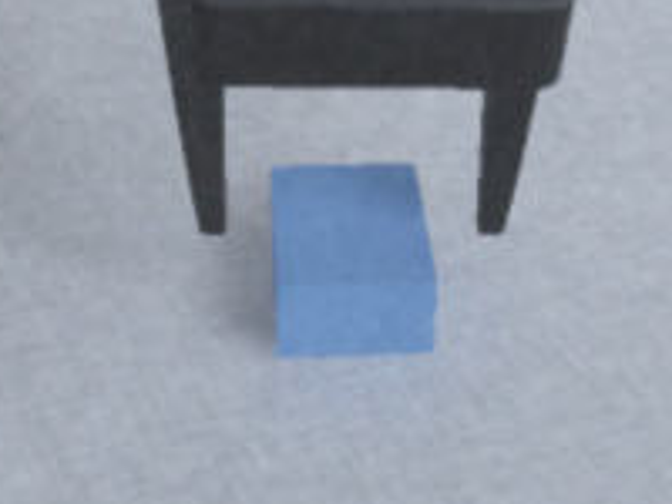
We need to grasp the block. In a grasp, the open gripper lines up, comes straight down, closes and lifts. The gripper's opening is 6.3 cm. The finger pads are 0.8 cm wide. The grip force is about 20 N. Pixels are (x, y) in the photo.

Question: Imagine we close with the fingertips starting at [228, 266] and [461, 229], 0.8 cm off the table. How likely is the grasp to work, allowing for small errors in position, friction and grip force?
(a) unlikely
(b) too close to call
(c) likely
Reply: c
